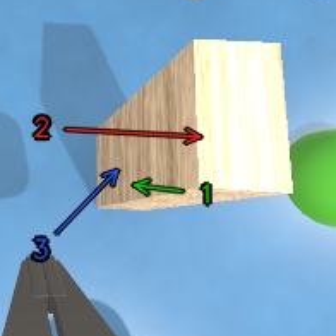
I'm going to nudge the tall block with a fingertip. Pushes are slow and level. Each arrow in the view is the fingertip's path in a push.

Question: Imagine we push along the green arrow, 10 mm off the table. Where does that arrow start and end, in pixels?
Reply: From (182, 191) to (134, 185)

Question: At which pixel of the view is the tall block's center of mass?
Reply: (161, 150)

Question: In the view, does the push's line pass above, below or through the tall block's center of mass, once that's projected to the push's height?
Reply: Below it

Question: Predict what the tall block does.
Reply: It slides, and turns clockwise by about 30° (seen from above).
